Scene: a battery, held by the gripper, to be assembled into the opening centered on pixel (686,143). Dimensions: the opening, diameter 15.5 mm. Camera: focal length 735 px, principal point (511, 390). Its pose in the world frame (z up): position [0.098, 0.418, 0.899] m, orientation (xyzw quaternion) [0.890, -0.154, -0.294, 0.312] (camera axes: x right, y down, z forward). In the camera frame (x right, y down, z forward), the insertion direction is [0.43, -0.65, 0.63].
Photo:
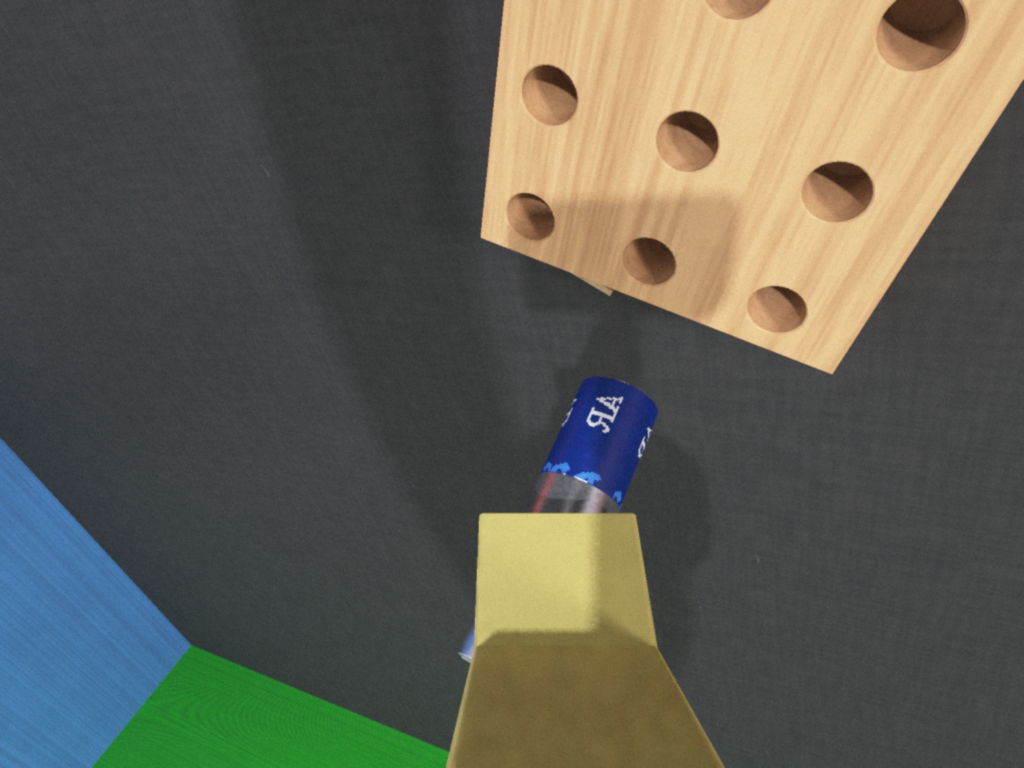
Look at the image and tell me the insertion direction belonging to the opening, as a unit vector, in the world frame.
[0.00, 0.00, -1.00]
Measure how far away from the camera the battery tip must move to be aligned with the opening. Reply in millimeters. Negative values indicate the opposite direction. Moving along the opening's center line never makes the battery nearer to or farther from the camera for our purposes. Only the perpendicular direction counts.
-3
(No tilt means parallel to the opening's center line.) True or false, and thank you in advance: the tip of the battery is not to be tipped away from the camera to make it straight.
False
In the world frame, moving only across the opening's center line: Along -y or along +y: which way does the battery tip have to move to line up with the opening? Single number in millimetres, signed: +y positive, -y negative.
+12
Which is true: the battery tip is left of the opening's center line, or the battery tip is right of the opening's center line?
right
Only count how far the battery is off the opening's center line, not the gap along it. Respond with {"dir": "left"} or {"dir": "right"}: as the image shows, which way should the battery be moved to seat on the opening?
{"dir": "left"}
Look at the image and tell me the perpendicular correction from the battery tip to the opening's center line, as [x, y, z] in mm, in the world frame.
[-7.4, 12.3, 0.0]
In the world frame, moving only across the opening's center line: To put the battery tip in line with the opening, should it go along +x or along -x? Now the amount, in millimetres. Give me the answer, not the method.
-x, 7 mm
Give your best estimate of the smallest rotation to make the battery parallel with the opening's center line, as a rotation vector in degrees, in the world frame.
[-15, 10, 0]
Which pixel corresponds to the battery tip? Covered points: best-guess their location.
(619, 397)
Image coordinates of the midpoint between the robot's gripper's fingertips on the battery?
(553, 571)
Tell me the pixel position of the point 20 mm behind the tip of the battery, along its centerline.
(576, 498)
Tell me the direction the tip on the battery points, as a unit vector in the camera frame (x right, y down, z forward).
[0.41, -0.83, 0.38]
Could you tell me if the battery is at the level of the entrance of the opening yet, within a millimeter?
no
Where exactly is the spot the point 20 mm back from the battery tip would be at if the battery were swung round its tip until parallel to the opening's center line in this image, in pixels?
(577, 480)
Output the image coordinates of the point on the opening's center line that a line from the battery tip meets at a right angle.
(555, 348)
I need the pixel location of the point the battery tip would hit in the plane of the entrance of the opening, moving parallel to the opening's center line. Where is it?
(731, 179)
